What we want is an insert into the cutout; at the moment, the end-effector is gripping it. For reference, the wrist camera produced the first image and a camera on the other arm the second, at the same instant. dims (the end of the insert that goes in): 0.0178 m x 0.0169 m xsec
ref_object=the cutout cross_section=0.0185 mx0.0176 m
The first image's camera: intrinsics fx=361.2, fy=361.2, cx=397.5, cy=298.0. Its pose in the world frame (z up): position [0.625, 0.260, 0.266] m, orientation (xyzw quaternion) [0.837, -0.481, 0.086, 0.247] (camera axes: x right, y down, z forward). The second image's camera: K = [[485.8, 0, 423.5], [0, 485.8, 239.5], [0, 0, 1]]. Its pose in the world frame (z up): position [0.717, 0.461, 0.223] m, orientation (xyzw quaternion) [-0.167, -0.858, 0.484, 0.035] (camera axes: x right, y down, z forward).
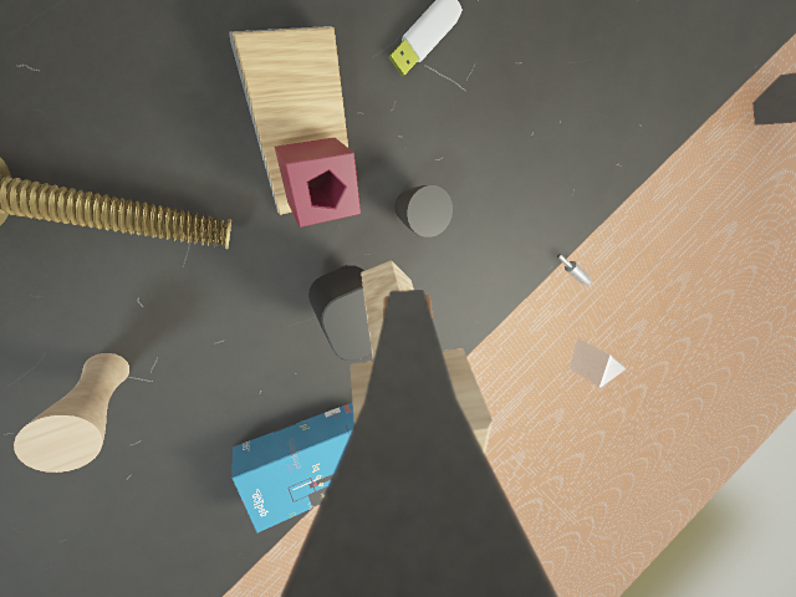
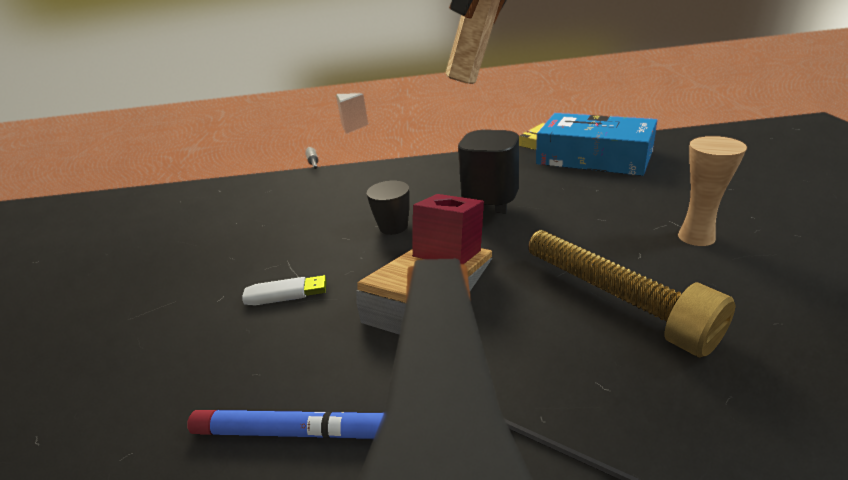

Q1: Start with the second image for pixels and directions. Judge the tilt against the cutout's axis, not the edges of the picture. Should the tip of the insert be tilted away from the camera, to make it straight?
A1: No

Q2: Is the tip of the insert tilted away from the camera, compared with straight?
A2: Yes

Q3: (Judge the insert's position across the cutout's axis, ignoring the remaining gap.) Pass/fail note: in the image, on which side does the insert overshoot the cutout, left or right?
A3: Right

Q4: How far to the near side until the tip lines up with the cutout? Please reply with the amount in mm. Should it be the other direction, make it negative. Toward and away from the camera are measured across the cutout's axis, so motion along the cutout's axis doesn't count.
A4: 9

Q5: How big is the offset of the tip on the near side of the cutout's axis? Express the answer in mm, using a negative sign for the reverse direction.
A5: -9

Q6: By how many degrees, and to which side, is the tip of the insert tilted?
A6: 14° to the left
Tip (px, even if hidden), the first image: (383, 281)
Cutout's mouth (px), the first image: (326, 191)
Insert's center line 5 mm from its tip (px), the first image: (385, 289)
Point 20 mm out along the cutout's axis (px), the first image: (338, 206)
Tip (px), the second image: (459, 80)
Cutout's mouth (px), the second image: (449, 202)
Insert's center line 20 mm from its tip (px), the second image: (470, 42)
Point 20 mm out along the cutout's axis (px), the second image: (450, 168)
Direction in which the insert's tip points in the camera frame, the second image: [-0.26, 0.87, 0.41]
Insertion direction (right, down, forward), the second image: [-0.02, 0.94, 0.33]
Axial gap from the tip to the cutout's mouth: 68 mm
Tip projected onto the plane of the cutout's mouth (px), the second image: (454, 198)
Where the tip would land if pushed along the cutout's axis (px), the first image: (331, 210)
